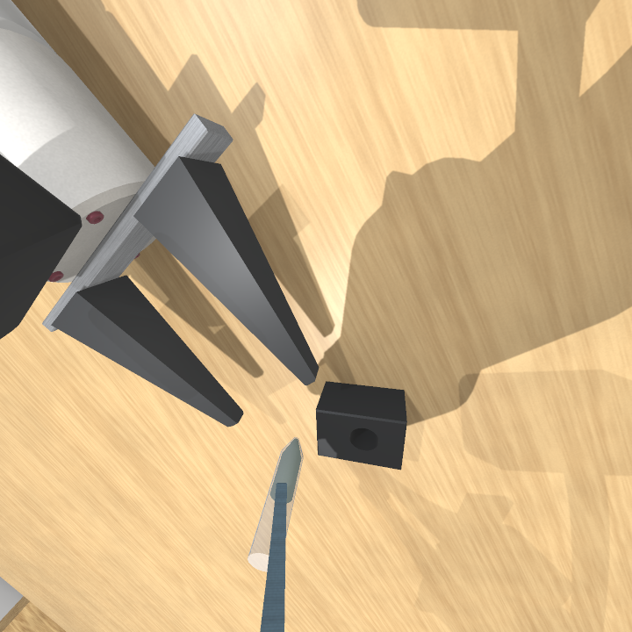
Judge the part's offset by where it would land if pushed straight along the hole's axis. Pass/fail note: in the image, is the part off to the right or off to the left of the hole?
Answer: Off to the left
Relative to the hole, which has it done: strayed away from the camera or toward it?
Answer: away
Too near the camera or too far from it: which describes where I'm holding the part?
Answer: Too far from it.
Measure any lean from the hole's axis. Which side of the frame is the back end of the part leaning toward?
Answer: Right
